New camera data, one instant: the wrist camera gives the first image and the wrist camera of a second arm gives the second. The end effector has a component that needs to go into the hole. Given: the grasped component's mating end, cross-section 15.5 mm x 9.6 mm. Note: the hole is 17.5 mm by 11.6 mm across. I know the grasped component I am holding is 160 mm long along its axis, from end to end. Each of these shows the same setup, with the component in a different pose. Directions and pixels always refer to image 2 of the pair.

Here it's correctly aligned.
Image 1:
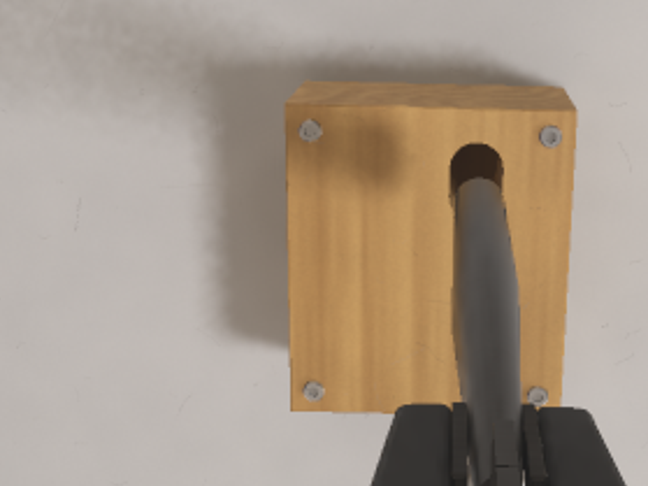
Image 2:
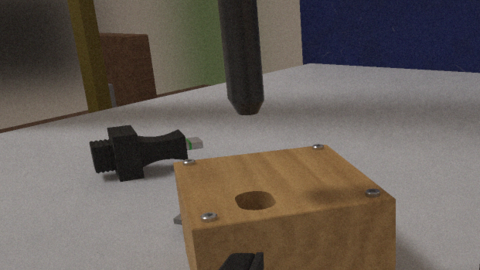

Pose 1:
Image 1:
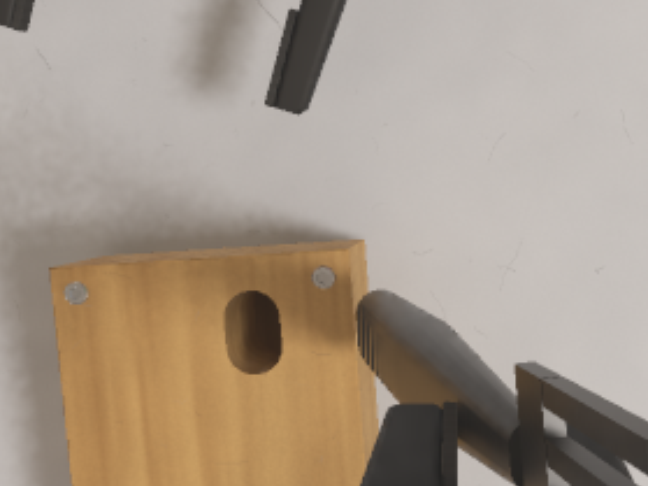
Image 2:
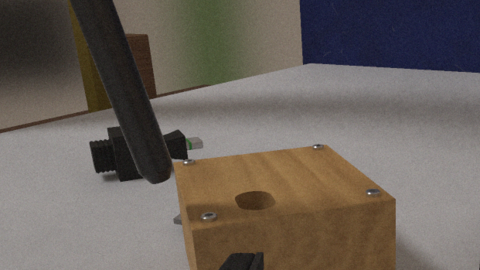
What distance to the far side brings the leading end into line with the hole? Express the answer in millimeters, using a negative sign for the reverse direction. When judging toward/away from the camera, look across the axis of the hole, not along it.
3.2
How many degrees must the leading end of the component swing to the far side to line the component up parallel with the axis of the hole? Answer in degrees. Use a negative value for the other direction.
-1
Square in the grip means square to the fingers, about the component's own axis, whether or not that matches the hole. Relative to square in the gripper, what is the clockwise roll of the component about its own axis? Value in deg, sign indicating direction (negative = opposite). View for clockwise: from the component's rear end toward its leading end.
-6
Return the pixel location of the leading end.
(160, 177)
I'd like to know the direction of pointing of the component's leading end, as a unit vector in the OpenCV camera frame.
[0.21, 0.88, 0.43]

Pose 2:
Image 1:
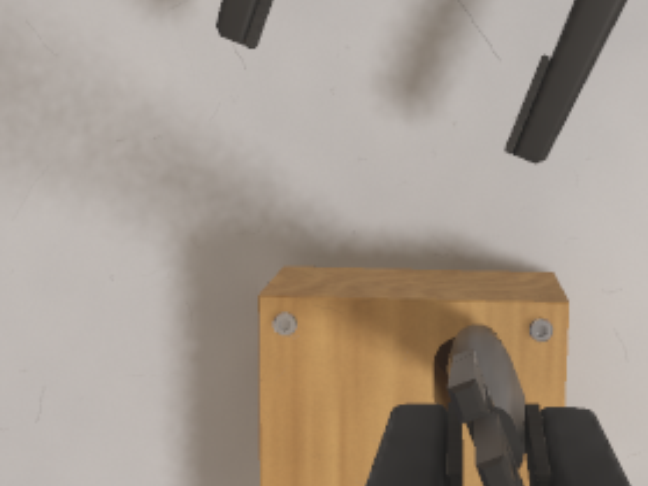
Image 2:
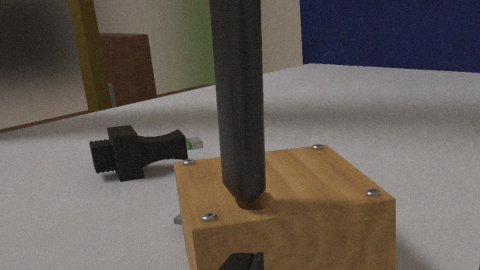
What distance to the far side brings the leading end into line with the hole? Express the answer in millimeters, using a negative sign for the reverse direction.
4.9
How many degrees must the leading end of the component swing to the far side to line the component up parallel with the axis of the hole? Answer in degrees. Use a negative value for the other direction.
-10
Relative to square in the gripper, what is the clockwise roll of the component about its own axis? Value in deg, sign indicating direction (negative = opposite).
-22
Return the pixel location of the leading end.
(244, 196)
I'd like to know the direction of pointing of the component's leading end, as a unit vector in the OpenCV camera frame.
[-0.05, 0.86, 0.51]

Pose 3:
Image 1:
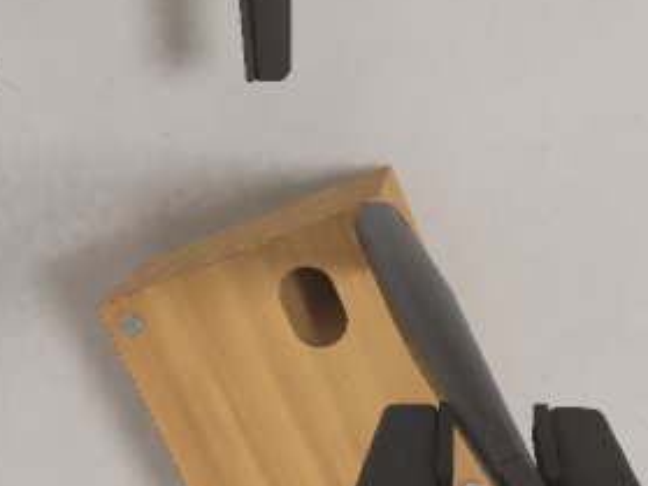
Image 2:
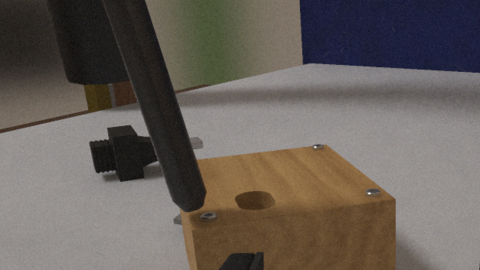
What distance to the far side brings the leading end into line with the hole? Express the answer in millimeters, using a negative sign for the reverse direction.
11.4
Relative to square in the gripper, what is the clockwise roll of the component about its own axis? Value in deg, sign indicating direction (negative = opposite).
-26
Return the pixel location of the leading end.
(192, 206)
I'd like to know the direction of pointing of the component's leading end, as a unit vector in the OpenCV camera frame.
[0.20, 0.90, 0.37]

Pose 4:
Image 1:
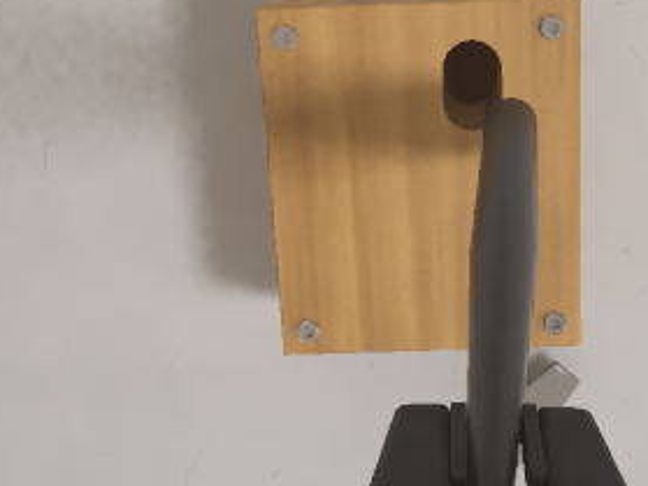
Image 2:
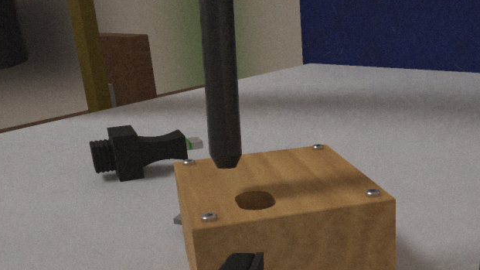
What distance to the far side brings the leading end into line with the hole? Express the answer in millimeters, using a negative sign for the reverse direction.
-6.3
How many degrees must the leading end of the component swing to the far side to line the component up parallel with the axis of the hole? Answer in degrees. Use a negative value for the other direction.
10
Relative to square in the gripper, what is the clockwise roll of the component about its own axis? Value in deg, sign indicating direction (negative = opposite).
0
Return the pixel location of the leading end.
(226, 166)
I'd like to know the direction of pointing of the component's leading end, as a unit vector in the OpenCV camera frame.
[0.02, 0.98, 0.21]
